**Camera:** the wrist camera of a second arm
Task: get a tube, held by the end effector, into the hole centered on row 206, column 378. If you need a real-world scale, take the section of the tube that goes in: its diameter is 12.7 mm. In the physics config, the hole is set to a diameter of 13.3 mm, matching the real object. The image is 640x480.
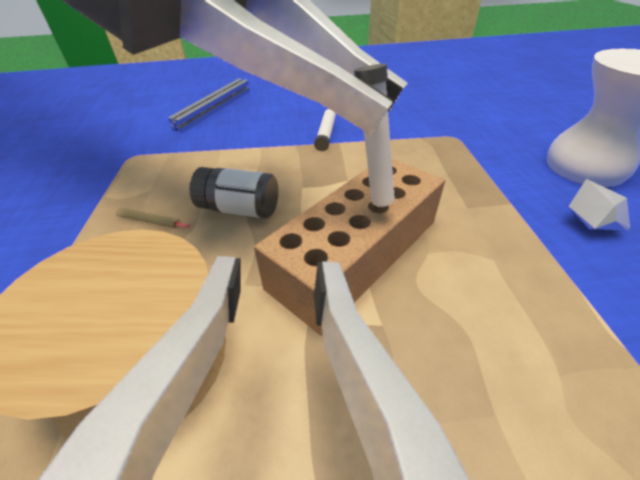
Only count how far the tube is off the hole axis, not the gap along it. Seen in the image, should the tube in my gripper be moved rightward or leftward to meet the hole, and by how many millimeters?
Leftward, 2.3 mm

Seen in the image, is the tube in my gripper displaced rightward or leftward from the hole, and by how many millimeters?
Rightward, 2.3 mm

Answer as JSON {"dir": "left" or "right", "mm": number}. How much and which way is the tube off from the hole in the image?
{"dir": "right", "mm": 2.3}

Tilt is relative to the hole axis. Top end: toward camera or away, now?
away

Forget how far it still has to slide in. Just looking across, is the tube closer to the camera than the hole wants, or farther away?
closer

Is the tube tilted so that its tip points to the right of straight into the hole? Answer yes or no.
yes

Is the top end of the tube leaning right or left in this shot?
Left.

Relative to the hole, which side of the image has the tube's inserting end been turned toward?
Right
